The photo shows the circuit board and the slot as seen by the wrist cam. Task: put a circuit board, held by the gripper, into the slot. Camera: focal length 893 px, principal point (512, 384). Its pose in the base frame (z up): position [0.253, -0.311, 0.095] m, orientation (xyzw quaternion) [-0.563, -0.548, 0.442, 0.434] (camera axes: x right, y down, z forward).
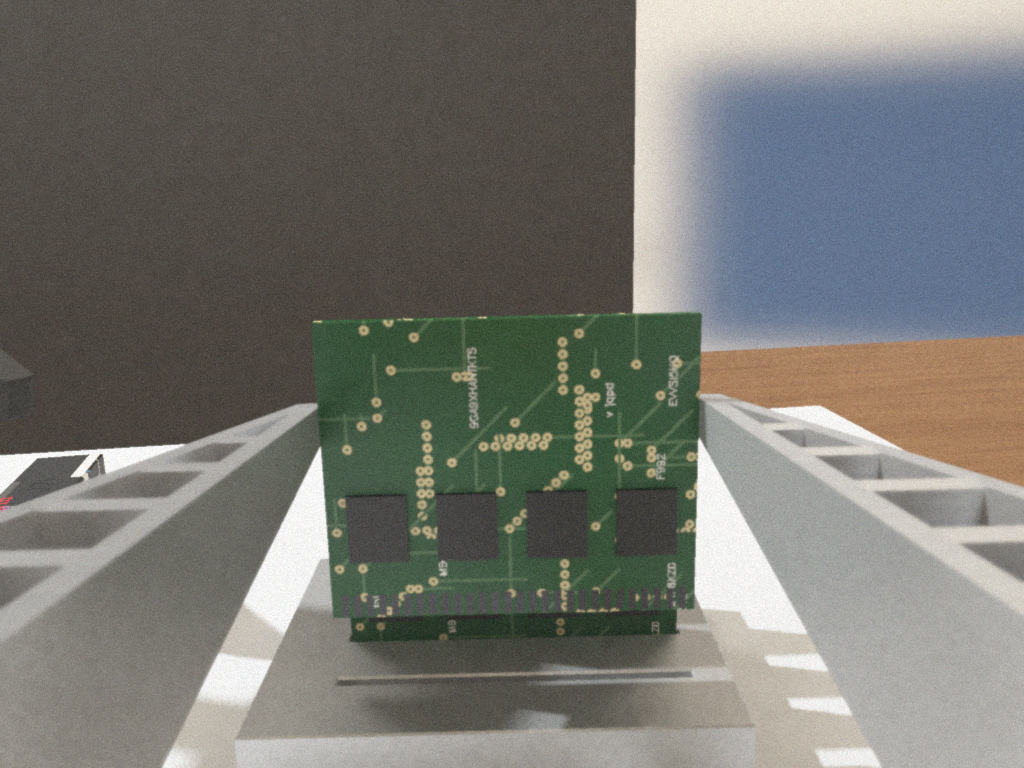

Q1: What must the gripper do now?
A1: It's lined up and straight, so guide it straight in.
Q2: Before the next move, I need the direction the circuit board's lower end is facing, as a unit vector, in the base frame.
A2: [0.01, 0.00, -1.00]
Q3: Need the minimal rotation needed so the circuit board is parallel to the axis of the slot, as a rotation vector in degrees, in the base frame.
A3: [0, 0, 0]
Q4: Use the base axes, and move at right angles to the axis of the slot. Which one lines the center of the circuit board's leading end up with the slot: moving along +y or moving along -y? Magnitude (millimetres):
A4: 0.0 mm
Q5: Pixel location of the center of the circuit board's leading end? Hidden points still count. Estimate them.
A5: (513, 611)
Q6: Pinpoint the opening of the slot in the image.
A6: (515, 677)
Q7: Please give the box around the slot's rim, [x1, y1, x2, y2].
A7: [339, 669, 691, 684]
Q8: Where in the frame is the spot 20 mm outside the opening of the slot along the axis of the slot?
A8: (512, 564)
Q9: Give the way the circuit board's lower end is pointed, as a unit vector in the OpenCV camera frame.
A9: [0.02, 0.97, 0.23]
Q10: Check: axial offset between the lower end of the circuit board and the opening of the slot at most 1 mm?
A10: no
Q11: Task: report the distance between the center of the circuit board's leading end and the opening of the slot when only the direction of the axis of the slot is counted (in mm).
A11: 11.7 mm
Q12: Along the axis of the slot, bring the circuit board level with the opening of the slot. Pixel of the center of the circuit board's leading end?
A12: (515, 676)
